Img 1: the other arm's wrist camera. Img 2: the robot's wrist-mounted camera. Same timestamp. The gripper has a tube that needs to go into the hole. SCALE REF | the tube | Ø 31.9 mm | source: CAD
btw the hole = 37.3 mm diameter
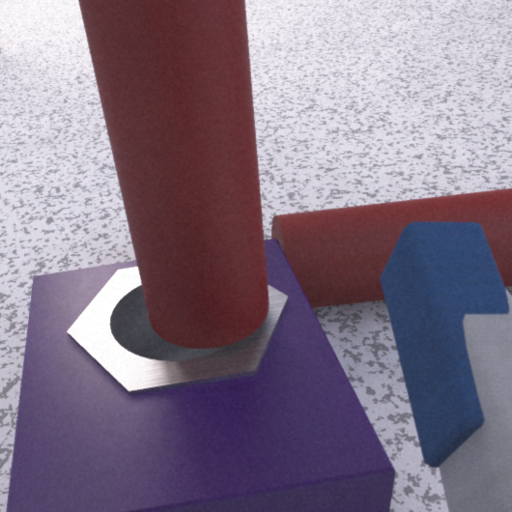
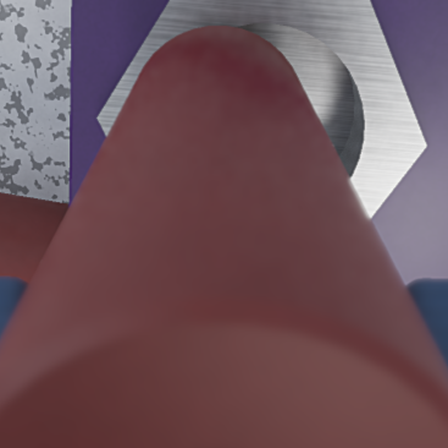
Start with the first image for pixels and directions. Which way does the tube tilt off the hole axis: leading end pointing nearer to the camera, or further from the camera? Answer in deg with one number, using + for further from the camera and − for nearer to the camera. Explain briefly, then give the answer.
Leading end at (208, 308)
50 mm back along its center line: (181, 129)
If it were straight, that would be at (191, 127)
The difference has a component of 0.7 px nearer to the camera
At about 1.69 px/mm, that's 0.7 / 1.69 = 0.4 mm
Its rear end leans asin(0.4 / 50) = 0° that way
=> 0
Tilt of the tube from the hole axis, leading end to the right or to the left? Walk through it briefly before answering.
Leading end at (208, 308)
50 mm back along its center line: (181, 129)
If it were straight, that would be at (191, 127)
The difference has a component of 10.0 px to the left
At about 4.57 px/mm, that's 10.0 / 4.57 = 2.2 mm
Its rear end leans asin(2.2 / 50) = 3° that way, so its leading end points to the right
=> Right
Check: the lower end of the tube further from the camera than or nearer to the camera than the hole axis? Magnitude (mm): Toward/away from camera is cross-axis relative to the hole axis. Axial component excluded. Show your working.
Leading end at (208, 308), hole at (178, 313)
Gap along the axis ≈ 1.7 mm
Pushed straight in, it lands at (208, 313)
Its miss has a component of 2.9 px nearer to the camera
Scale that way ≈ 2.3 px/mm
Offset = 2.9 / 2.3 = 1.3 mm
=> 1.3 mm nearer
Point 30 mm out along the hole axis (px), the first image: (165, 215)
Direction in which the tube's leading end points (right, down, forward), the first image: [0.16, 0.81, 0.57]
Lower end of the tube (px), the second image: (217, 119)
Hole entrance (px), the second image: (261, 132)
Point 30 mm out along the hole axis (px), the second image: (260, 170)
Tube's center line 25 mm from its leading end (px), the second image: (217, 149)
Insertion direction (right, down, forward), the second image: [0.05, -0.42, 0.91]
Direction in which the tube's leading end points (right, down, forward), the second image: [0.00, -0.42, 0.91]
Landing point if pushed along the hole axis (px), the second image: (218, 117)
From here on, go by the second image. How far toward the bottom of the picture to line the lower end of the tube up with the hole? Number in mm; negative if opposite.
2.5
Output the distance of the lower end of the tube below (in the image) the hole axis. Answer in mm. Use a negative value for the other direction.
-2.5
